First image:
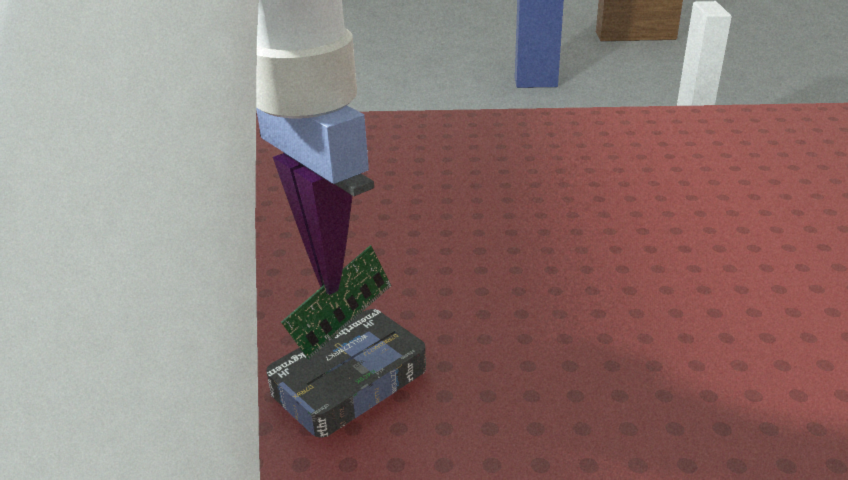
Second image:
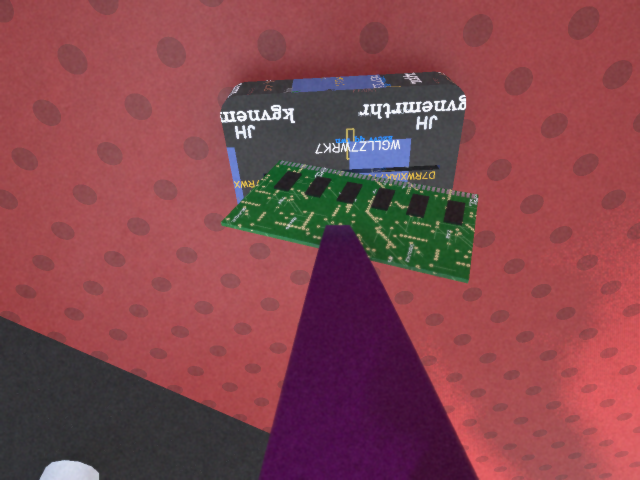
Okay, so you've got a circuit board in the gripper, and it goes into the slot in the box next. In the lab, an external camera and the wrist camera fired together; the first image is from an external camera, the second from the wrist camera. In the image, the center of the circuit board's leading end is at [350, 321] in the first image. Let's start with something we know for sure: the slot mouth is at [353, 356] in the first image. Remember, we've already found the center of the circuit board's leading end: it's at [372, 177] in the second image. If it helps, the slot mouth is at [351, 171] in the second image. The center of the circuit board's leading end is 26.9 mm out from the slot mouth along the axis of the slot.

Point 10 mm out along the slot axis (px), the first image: [352, 347]
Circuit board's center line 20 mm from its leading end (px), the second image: [359, 200]
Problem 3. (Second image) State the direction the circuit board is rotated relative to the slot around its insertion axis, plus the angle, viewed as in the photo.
clockwise, 3°
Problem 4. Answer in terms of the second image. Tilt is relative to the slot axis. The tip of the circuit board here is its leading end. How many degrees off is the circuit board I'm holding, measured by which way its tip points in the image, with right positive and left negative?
21°
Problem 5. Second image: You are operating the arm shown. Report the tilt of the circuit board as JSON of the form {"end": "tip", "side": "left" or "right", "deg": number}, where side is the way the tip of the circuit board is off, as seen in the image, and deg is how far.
{"end": "tip", "side": "right", "deg": 21}
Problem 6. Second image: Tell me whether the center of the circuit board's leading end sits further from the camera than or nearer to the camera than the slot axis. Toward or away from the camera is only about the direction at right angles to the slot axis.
Nearer
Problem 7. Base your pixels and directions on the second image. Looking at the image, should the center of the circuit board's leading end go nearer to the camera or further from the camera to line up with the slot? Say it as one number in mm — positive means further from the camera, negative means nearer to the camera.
8.0
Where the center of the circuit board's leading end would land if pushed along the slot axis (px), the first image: [353, 347]
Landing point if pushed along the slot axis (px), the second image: [366, 153]
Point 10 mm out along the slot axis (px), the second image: [352, 180]
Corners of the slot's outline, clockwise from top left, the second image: [265, 173], [437, 165], [436, 169], [266, 177]
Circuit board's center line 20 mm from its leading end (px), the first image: [342, 307]
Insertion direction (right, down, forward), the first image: [0.03, 0.84, 0.54]
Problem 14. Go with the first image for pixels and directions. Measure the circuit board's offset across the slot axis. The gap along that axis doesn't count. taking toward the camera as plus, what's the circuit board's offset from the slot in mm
-12.2 mm
